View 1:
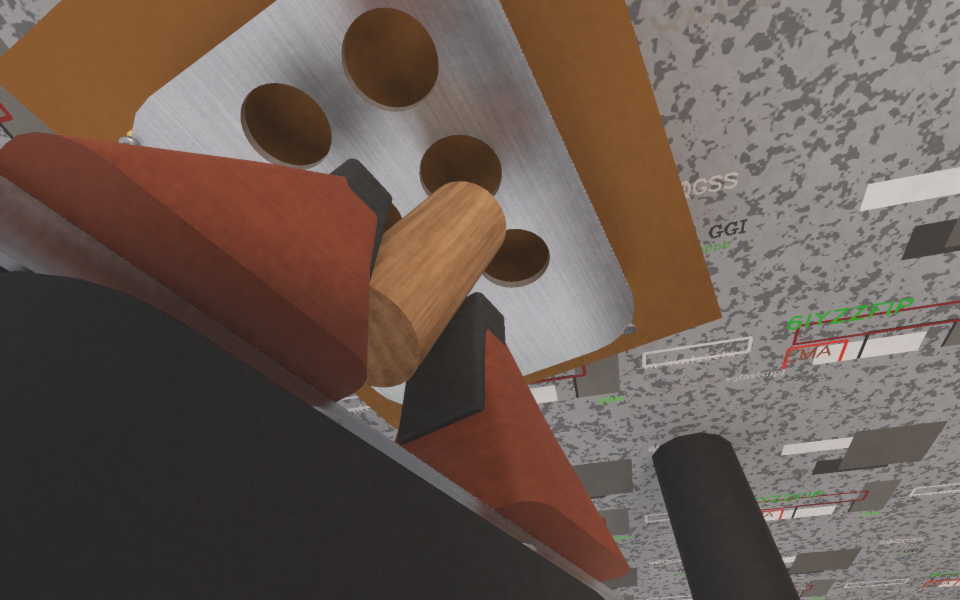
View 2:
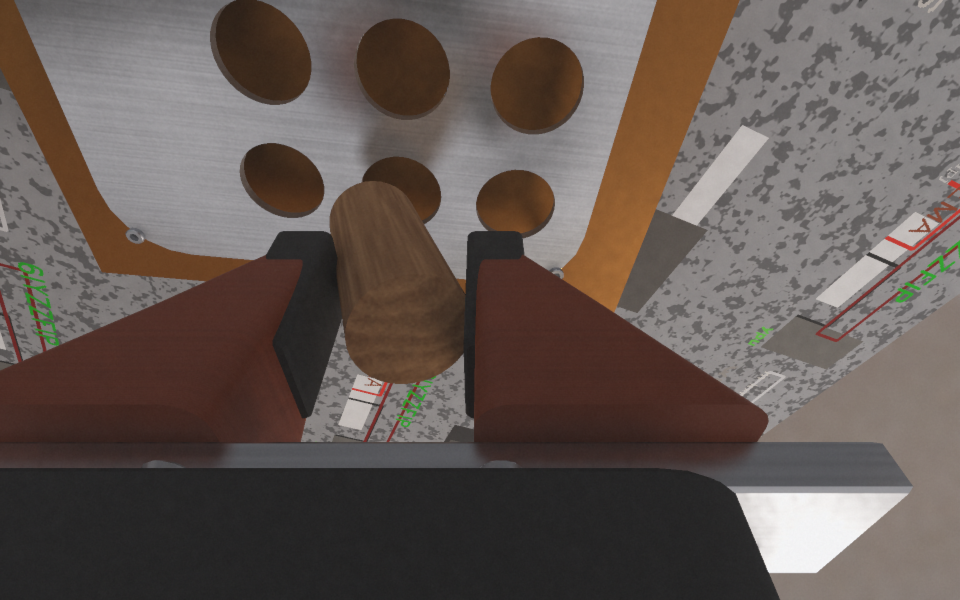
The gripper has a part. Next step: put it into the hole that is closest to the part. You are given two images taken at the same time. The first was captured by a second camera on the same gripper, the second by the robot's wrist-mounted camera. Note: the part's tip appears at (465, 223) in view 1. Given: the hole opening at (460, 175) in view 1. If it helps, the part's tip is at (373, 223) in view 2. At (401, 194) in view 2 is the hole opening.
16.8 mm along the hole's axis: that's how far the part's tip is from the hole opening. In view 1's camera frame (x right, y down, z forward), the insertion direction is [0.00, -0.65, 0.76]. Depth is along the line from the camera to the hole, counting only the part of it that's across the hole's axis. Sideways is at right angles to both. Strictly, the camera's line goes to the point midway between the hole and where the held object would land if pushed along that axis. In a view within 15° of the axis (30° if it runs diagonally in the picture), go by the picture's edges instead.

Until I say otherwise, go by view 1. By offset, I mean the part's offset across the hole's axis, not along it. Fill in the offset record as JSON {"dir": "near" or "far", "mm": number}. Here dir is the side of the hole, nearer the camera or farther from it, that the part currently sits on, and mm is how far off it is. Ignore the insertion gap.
{"dir": "far", "mm": 4.3}
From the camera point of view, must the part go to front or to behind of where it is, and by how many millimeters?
To front, 4.3 mm
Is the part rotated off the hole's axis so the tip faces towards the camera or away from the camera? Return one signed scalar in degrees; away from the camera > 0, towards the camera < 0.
8
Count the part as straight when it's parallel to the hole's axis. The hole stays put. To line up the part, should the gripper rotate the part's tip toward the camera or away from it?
Rotate the tip 8° toward the camera.
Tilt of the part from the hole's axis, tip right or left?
right
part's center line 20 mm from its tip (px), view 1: (433, 258)
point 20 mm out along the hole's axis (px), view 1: (458, 214)
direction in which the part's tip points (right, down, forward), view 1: [0.32, -0.50, 0.81]
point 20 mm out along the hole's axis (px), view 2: (390, 235)
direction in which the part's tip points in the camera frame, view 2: [-0.30, -0.48, 0.82]
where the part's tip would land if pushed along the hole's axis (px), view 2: (384, 190)
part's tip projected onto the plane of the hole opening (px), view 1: (466, 190)
